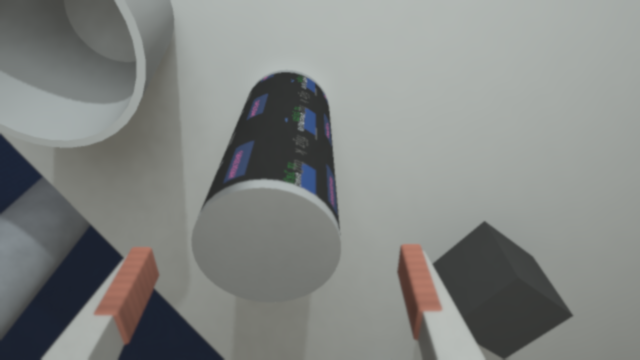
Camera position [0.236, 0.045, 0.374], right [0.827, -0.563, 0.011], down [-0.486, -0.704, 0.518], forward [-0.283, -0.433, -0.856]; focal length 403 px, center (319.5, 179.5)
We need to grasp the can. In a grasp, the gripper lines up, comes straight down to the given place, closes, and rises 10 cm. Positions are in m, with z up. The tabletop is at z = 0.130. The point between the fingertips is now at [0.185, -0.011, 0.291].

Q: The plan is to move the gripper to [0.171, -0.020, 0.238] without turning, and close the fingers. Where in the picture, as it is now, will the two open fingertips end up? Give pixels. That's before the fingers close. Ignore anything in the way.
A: [190, 199] and [353, 197]

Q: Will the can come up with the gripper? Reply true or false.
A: true

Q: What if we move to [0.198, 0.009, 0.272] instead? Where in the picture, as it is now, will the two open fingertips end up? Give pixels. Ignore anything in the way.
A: [159, 149] and [393, 146]
